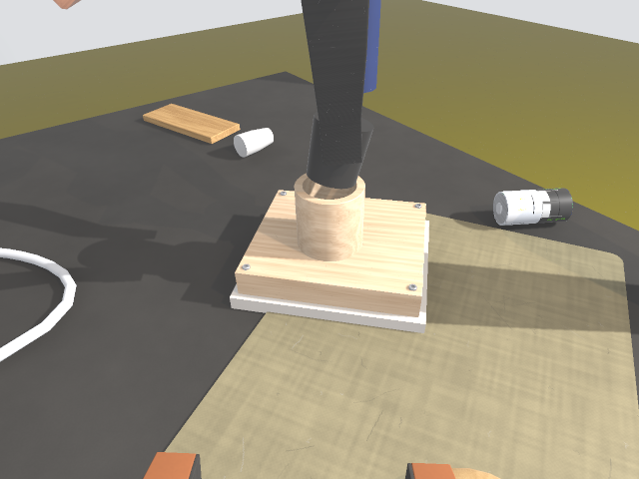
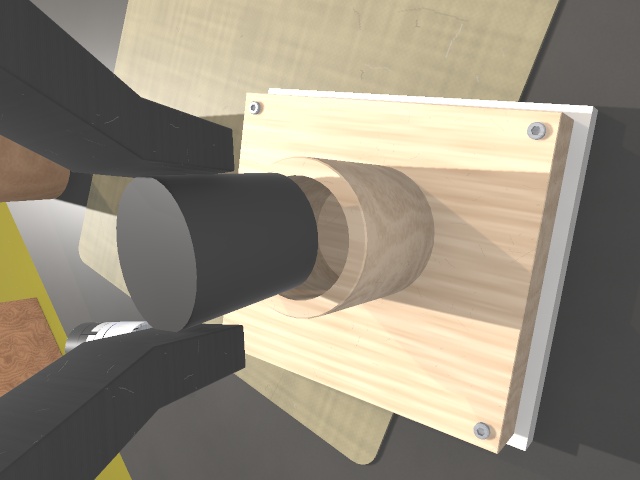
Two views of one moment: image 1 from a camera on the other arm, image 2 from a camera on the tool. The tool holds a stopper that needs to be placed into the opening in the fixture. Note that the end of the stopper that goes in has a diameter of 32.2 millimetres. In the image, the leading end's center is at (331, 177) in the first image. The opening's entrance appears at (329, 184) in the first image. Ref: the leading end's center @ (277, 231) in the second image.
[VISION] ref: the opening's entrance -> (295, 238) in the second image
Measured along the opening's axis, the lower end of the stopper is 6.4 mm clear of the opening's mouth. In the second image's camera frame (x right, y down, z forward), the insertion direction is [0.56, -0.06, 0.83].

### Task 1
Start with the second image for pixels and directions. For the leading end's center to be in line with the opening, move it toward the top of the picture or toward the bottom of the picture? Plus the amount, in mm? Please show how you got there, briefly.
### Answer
Leading end at (277, 231), opening at (295, 238)
Gap along the axis ≈ 6.4 mm
Pushed straight in, it lands at (292, 230)
Its miss has a component of 7.9 px toward the top of the picture
Scale that way ≈ 3.78 px/mm
Offset = 7.9 / 3.78 = 2.1 mm
Final answer: 2.1 mm down

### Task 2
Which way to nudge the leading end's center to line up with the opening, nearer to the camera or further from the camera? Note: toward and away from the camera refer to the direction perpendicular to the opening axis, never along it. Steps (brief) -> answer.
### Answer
The second image: leading end at (277, 231), opening at (295, 238)
The first image: leading end at (331, 177), opening at (329, 184)
Let g be the gap along the axis, d the offset away from the second image's camera, and s the offset downward in the second image
s ≈ -2.1 mm
In the second image it looks 4.5 mm out along the axis: 0.6 g + 0.8 d + 0.01 s = 4.5
In the first image it looks 4.5 mm out along the axis: 0.86 g + 0.03 d + 0.51 s = 4.5
Solving: g = 6.4 mm, d = 0.8 mm
Final answer: Nearer

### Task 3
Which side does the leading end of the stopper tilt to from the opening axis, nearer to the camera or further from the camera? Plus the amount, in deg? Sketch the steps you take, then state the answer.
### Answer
If it were straight, the stopper would be seen about 38° from end-on
It's seen about 51° from end-on
Its tail end leans 51 - 38 = 13° further from the camera, so its leading end points nearer to the camera
Final answer: 13° nearer

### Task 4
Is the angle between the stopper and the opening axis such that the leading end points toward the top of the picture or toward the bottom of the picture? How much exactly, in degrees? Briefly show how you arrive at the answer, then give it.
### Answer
Leading end at (277, 231)
30 mm back along its center line: (172, 252)
If it were straight, that would be at (188, 238)
The difference has a component of 12.9 px toward the bottom of the picture
At about 4.65 px/mm, that's 12.9 / 4.65 = 2.8 mm
Its tail end leans asin(2.8 / 30) = 5° that way, so its leading end points toward the top of the picture
Final answer: 5° up

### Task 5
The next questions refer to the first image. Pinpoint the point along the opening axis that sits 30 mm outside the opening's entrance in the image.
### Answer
(329, 138)

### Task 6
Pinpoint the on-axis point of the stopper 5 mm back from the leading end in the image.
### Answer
(332, 169)

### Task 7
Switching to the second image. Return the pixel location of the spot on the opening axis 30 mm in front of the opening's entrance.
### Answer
(214, 245)

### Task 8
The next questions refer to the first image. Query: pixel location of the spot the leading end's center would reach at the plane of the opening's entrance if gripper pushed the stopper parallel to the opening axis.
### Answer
(331, 186)
